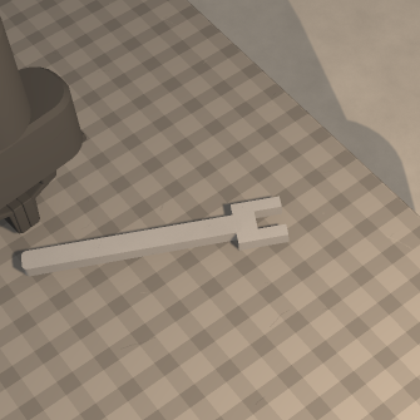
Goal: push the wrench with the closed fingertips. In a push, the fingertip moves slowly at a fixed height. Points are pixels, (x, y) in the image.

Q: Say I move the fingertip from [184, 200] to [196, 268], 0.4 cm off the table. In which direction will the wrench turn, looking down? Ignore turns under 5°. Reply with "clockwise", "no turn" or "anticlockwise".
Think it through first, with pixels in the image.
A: In the image, it goes mostly down.
The center of mass is at [166, 239].
The push's line passes right of the center of mass.
Pushing down, right of the center of mass, turns it clockwise.
Answer: clockwise
